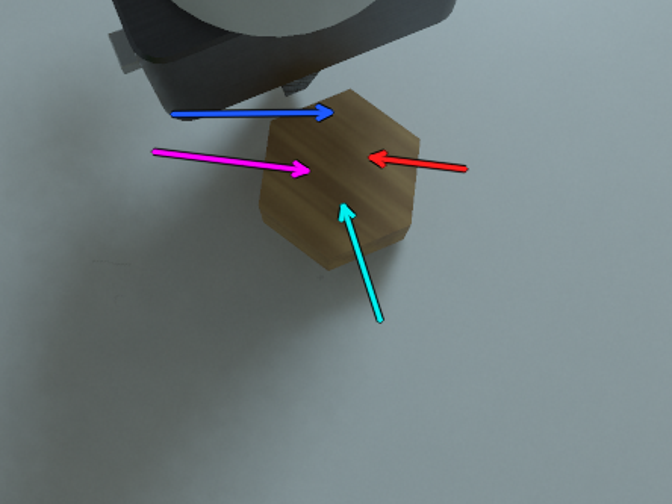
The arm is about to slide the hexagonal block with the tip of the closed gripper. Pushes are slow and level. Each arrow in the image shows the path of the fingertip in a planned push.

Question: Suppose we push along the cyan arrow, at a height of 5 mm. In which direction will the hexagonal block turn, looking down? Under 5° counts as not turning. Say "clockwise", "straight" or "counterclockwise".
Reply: straight
